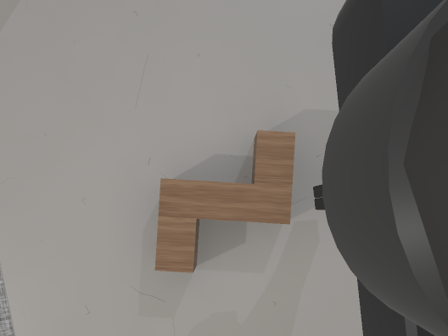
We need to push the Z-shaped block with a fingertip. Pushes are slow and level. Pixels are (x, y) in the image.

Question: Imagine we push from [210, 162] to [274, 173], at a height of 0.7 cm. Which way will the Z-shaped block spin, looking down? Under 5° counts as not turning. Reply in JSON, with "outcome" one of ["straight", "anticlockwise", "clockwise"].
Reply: {"outcome": "clockwise"}
